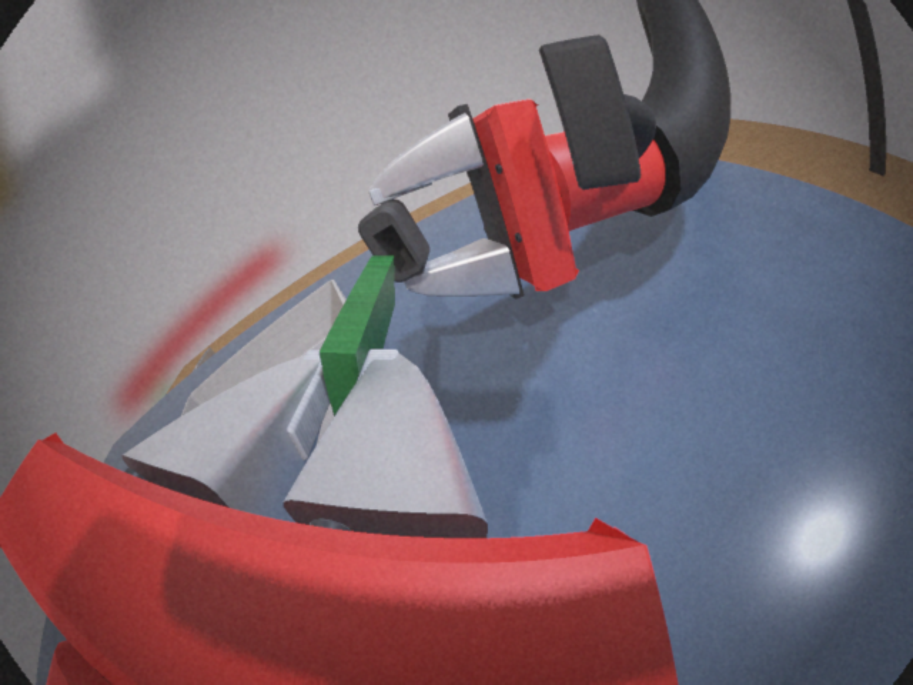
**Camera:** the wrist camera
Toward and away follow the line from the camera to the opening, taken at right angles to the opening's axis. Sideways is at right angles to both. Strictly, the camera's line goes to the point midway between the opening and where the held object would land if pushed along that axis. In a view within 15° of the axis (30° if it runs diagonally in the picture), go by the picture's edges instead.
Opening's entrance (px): (395, 250)
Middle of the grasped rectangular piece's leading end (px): (383, 280)
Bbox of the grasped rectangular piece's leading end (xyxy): [371, 256, 395, 303]
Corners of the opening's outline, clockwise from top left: (372, 235), (392, 223), (418, 265), (398, 275)
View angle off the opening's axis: 22 degrees
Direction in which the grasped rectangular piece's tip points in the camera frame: [-0.04, -0.56, 0.83]
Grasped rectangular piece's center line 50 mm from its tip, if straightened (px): (346, 353)
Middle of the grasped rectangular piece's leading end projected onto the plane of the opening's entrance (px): (393, 262)
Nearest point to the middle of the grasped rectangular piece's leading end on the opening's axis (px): (385, 267)
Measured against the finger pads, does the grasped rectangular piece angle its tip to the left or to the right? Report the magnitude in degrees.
Left, 3 degrees
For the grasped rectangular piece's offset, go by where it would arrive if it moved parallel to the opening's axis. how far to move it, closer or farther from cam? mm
closer, 5.7 mm
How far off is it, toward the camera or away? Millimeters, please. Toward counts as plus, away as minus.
-5.7 mm
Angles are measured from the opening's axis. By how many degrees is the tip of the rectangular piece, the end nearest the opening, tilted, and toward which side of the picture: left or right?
2° to the left
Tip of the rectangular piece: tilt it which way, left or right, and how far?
2° to the right
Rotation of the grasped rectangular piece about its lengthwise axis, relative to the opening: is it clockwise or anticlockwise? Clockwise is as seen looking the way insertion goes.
Clockwise
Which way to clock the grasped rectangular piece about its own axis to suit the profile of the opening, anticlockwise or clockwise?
Anticlockwise
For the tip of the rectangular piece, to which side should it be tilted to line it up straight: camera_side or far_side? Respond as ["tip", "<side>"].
["tip", "camera_side"]
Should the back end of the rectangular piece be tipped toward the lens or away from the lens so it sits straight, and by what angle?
Away from the lens, 2°
